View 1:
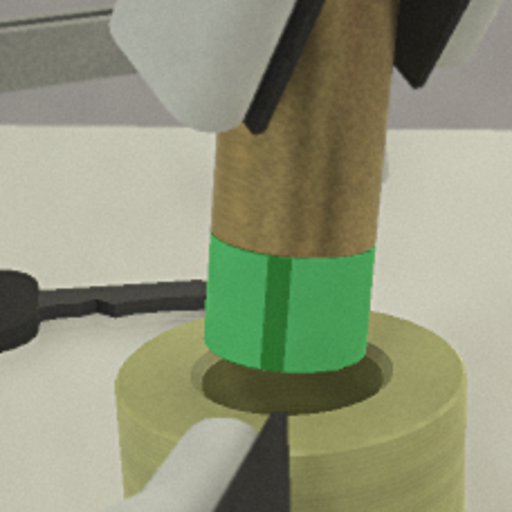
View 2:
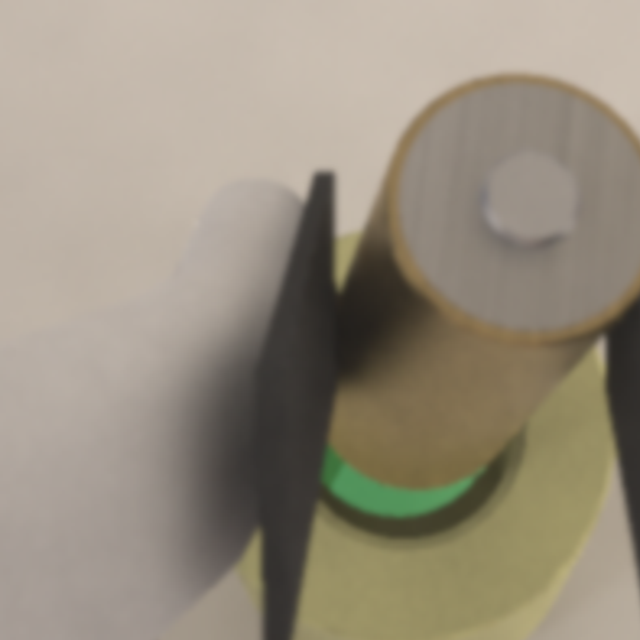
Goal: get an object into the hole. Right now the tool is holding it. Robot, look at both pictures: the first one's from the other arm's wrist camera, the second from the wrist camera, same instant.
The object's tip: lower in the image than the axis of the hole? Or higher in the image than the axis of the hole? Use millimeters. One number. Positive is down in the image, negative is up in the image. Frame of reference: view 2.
-0.1
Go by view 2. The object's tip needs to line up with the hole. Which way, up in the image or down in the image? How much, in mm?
0.1 mm down
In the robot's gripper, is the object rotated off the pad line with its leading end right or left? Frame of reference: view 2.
left
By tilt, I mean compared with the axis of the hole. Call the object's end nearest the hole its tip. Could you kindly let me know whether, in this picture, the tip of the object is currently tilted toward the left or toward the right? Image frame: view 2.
The tip is tilted toward the left.
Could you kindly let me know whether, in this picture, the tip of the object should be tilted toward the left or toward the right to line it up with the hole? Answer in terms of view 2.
The tip should be tilted toward the right.
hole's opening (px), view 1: (292, 370)
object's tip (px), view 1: (285, 347)
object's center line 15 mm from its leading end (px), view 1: (298, 184)
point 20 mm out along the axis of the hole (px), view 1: (285, 157)
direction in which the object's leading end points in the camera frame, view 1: [-0.12, 0.94, 0.32]
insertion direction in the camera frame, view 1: [-0.03, 0.91, 0.41]
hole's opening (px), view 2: (404, 426)
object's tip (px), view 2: (396, 417)
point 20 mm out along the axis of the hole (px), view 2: (405, 359)
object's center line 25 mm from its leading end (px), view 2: (449, 330)
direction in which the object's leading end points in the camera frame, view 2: [-0.16, 0.37, 0.92]
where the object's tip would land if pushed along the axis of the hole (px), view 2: (396, 424)
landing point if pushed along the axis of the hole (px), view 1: (286, 371)
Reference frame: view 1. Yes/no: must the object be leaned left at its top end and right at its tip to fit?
yes
